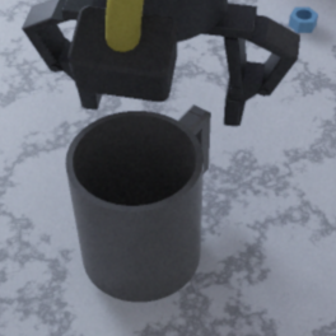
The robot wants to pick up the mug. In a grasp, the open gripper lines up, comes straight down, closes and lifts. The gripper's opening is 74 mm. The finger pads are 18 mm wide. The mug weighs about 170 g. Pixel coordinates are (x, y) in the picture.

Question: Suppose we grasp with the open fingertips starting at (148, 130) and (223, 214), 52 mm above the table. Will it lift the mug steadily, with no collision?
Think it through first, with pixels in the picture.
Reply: Way in: clear.
The fingers overlap it by 29 mm from their tips.
Width at the pads: 54 mm
Once gripped, the pads press on it head-on.
Weight: about 170 g
Center of mass: (145, 207), 24 mm horizontally from the middle of where it's gripped
The pads can hold that.
Answer: Yes
